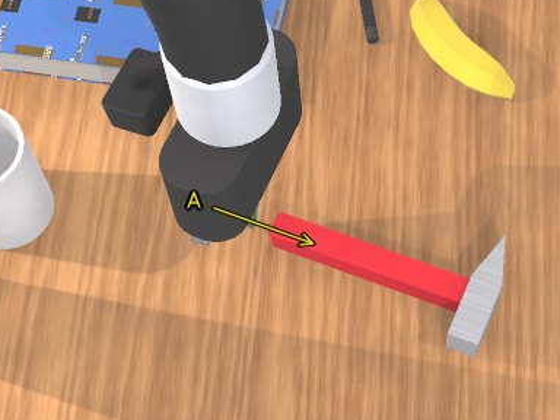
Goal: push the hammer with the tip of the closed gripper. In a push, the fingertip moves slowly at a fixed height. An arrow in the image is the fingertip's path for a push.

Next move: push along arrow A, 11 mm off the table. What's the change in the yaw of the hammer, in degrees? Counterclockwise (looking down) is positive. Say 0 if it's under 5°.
0
